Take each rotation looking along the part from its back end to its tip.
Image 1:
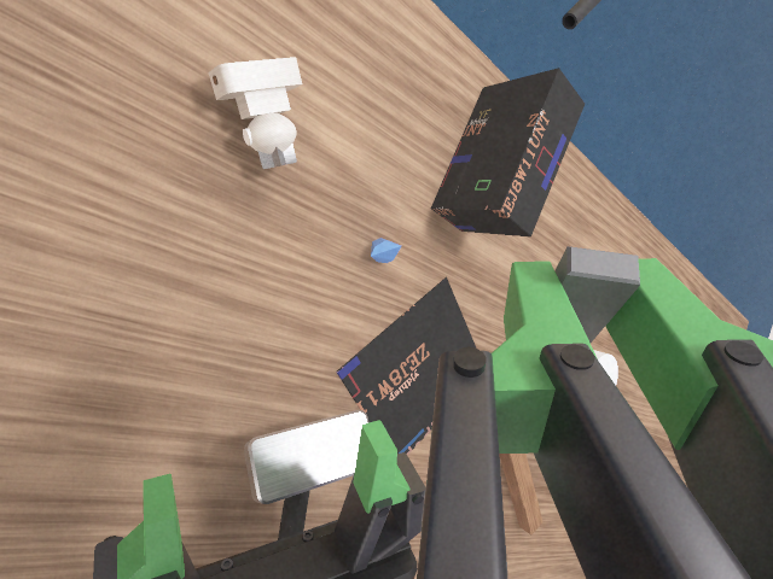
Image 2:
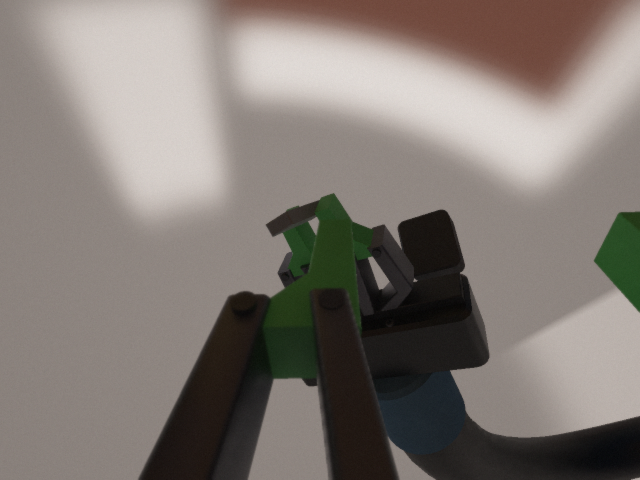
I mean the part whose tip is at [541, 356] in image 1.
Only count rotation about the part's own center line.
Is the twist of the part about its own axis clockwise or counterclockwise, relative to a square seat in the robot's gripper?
Clockwise
